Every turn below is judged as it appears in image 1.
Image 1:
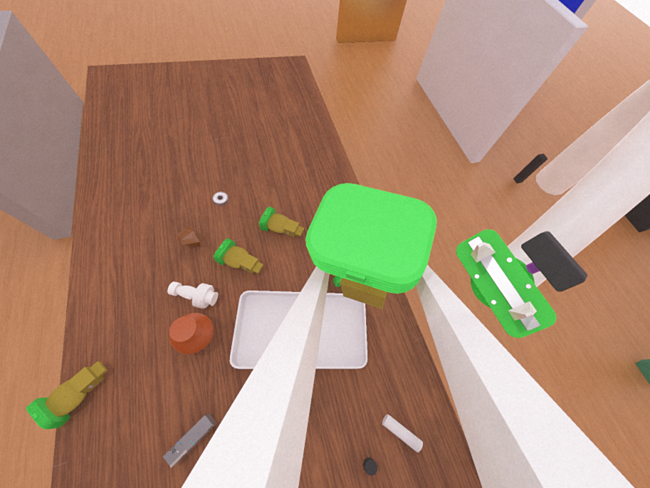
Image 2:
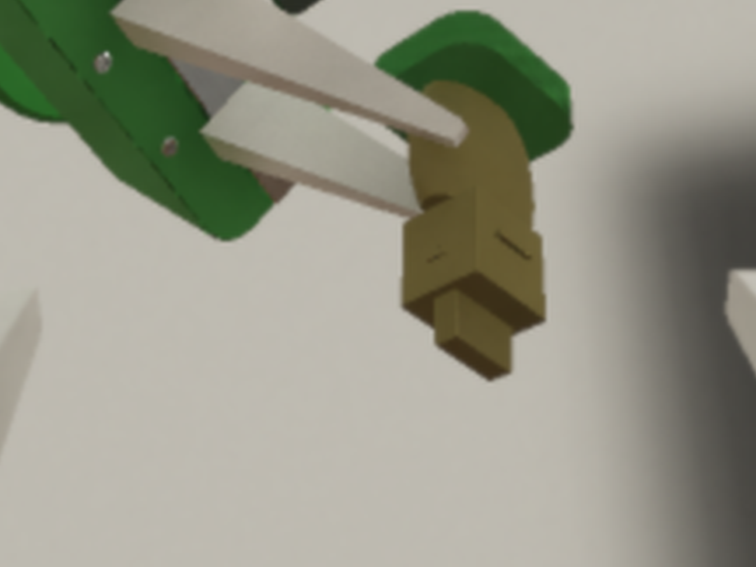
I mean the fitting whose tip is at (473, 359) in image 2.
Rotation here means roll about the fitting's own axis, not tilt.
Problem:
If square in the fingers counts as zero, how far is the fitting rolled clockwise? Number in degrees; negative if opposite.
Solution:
19.3

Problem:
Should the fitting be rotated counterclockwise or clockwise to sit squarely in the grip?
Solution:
Counterclockwise
